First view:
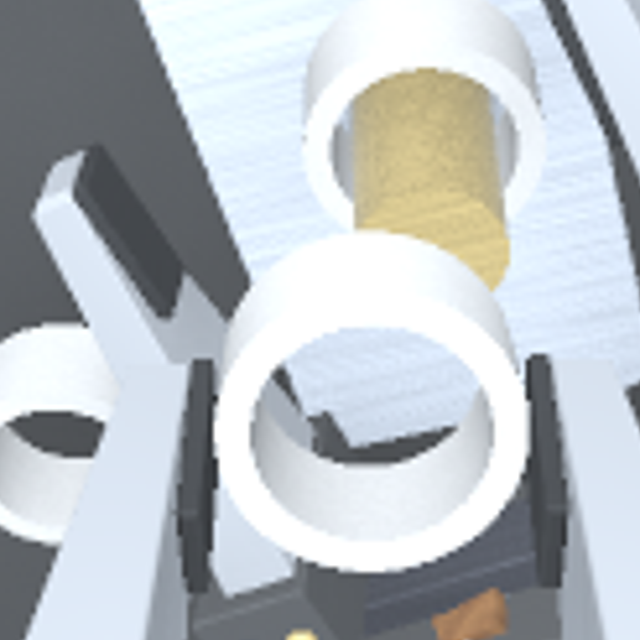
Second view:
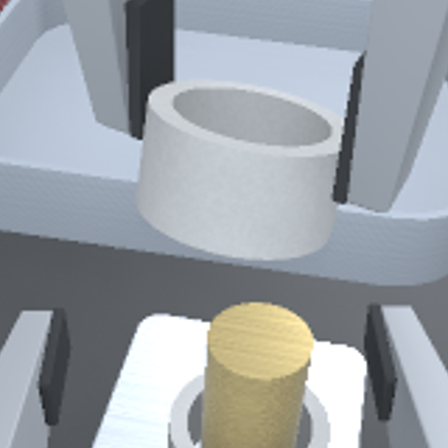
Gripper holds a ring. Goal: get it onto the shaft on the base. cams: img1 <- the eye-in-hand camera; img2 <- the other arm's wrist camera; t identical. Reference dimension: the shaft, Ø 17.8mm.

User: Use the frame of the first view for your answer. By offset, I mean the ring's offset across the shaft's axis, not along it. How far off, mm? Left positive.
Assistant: 7.2 mm

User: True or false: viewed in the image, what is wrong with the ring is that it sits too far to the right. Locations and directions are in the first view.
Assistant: False

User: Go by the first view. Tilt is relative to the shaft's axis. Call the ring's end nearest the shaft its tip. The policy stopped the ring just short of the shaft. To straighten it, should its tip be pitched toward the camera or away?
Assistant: Its tip should be pitched toward the camera.

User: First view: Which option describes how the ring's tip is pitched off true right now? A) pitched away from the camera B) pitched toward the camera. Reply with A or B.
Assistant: A

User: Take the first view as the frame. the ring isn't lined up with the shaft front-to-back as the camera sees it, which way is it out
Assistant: forward, toward the camera

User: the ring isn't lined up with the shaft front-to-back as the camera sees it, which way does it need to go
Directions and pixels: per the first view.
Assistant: back, away from the camera
